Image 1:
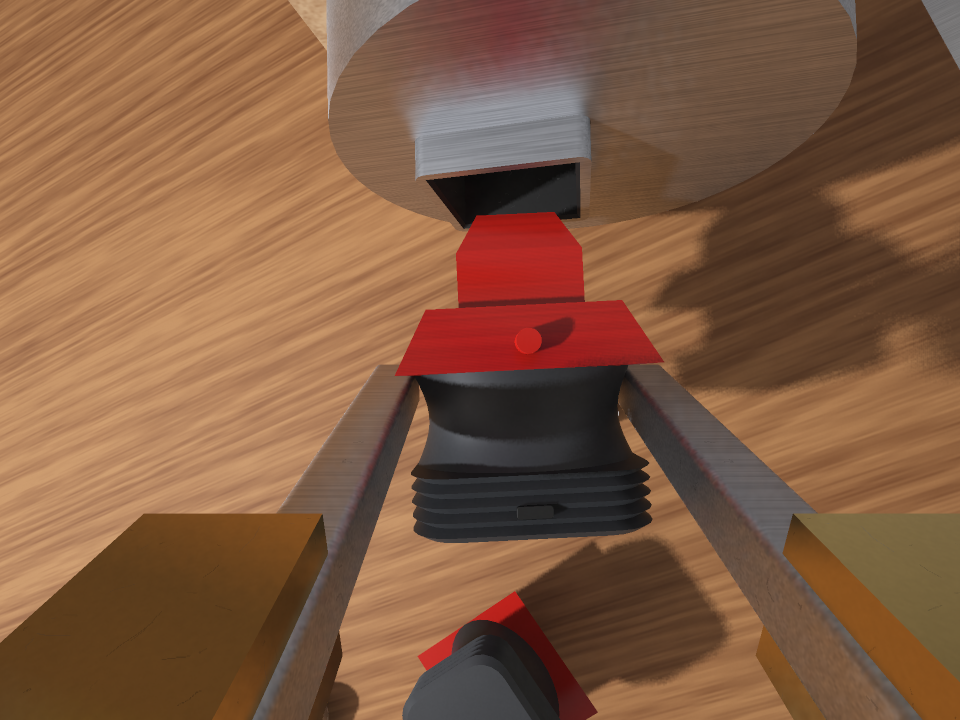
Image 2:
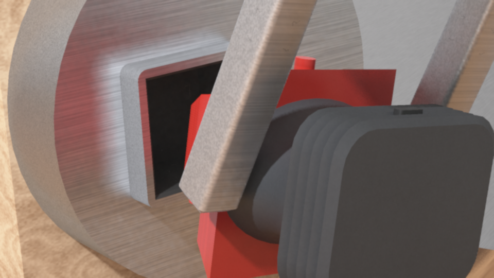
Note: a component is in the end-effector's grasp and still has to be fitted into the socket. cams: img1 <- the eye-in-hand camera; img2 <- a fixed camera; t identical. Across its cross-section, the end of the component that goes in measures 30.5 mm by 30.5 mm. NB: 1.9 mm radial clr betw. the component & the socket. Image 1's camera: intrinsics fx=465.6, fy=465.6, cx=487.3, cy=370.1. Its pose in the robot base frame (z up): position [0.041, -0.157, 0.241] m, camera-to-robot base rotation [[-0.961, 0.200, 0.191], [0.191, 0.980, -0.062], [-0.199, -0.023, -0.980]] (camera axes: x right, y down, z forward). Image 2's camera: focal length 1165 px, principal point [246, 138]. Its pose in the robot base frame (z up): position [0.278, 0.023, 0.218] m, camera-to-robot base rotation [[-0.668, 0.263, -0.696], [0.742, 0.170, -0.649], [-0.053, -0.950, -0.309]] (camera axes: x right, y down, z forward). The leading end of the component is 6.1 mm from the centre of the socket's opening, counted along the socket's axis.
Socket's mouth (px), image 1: [511, 201]
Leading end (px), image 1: [513, 226]
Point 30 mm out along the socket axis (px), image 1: [514, 311]
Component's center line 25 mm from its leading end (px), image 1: [517, 317]
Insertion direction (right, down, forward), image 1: [-0.02, -1.00, 0.03]
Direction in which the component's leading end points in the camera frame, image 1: [-0.05, -1.00, 0.01]
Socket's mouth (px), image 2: [202, 126]
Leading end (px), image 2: [214, 137]
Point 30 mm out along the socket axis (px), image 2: [266, 148]
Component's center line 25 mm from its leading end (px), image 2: [270, 158]
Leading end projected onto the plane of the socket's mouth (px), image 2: [202, 133]
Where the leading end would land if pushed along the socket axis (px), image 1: [512, 204]
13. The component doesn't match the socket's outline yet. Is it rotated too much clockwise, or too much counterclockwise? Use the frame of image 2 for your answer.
It's rotated too much clockwise.
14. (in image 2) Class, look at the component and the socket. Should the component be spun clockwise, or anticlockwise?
anticlockwise
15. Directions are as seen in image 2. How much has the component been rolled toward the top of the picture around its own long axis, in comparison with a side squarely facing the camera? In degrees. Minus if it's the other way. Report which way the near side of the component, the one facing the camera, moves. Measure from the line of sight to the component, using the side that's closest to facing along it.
-18
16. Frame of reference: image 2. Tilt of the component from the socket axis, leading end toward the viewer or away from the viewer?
Toward
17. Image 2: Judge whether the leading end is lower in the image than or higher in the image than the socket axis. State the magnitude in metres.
0.002 m lower
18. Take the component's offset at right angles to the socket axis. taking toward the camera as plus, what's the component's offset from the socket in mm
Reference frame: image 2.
-1 mm
